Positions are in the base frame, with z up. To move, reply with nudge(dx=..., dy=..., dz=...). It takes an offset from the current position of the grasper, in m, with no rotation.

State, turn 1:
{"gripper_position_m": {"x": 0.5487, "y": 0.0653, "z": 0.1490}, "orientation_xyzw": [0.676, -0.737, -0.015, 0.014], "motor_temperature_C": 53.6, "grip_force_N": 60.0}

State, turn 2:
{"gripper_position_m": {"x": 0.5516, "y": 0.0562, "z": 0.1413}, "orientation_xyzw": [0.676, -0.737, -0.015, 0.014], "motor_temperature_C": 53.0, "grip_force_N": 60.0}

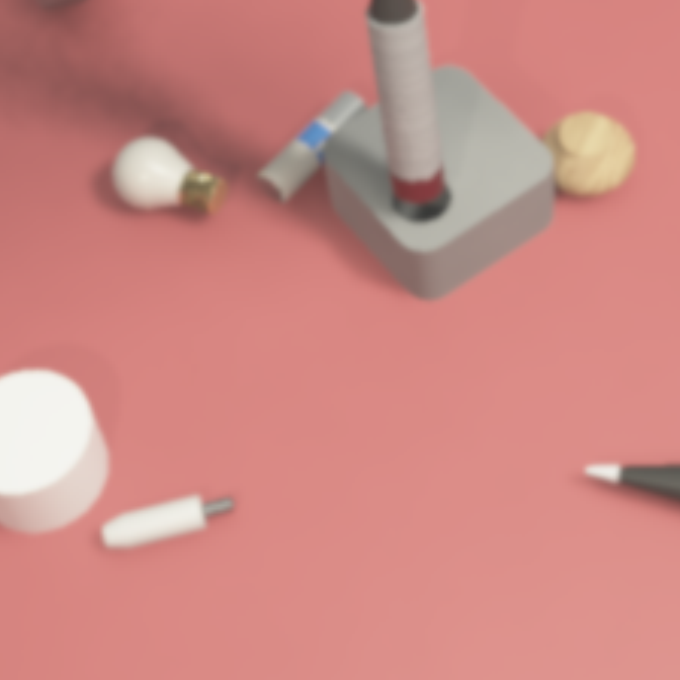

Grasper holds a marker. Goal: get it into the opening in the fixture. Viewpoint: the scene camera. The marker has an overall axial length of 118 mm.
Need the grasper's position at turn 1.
{"x": 0.5487, "y": 0.0653, "z": 0.1490}

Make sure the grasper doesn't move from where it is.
nudge(dx=0.0000, dy=0.0000, dz=0.0000)
